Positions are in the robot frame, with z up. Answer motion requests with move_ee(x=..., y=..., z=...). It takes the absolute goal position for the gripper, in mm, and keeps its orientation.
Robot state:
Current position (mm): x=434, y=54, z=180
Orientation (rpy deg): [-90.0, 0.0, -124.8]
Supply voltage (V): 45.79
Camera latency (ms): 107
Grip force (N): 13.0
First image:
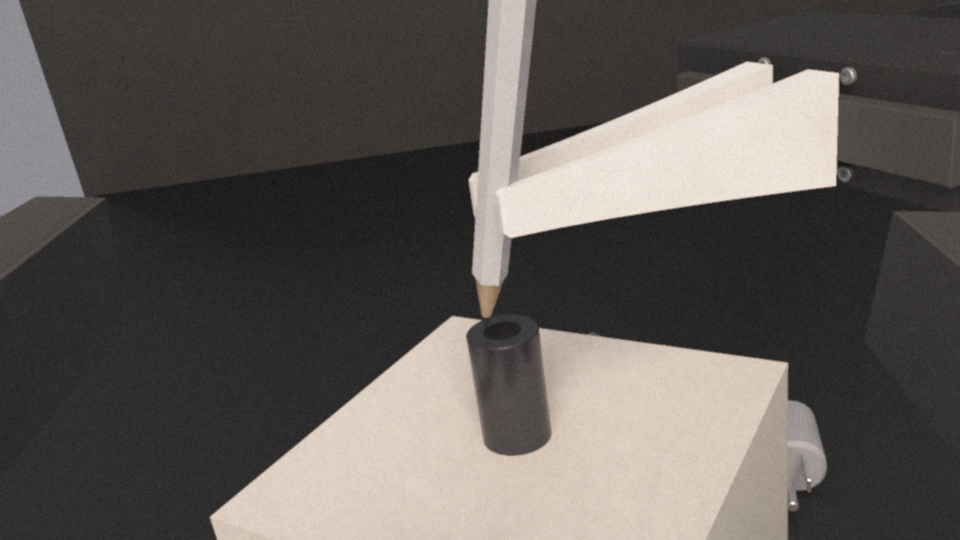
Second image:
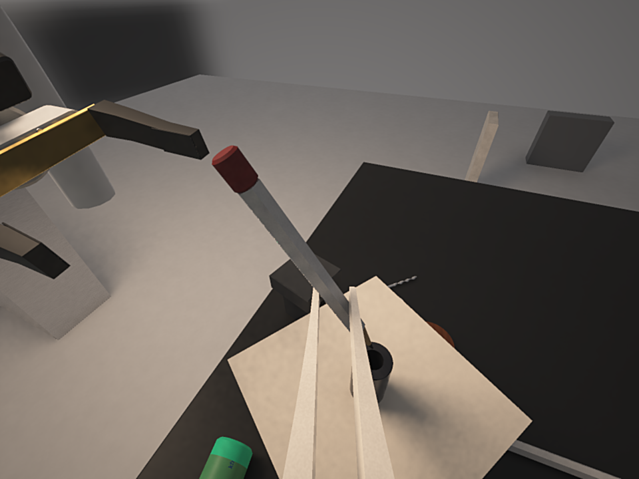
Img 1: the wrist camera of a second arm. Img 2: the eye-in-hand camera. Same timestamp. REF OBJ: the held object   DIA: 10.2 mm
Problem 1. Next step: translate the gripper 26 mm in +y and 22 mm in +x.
move_ee(x=456, y=80, z=180)
